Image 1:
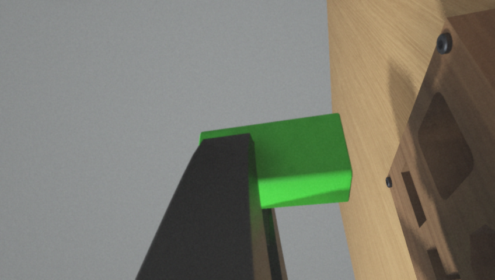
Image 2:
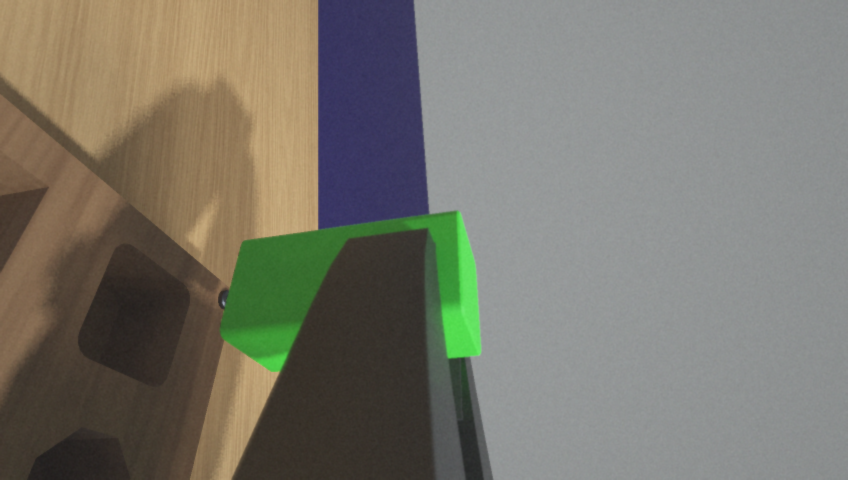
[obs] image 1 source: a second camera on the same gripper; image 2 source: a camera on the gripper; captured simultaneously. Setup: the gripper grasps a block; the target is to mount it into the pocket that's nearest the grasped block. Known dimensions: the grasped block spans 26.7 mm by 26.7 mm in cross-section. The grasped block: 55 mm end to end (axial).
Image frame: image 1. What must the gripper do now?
It's lined up and straight, so slide it straight in.

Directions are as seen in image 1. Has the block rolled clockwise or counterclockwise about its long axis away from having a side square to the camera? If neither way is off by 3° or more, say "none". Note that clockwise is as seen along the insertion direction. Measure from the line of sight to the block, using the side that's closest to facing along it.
Counterclockwise
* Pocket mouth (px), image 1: [440, 147]
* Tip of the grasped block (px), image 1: [344, 158]
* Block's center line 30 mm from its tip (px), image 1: [267, 166]
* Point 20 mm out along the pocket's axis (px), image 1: [382, 153]
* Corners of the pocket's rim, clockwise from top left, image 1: [437, 86], [478, 164], [443, 204], [415, 135]
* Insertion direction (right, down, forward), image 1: [0.97, -0.13, -0.19]
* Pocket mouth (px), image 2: [142, 316]
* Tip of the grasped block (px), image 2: [258, 307]
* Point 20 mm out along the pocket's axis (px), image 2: [208, 308]
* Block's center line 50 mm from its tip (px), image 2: [449, 286]
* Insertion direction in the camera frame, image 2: [-0.97, 0.13, 0.19]
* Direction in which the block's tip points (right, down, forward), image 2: [-0.97, 0.13, 0.19]
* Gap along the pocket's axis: 34.1 mm
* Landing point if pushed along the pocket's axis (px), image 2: [144, 319]
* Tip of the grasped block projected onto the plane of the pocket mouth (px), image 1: [442, 147]
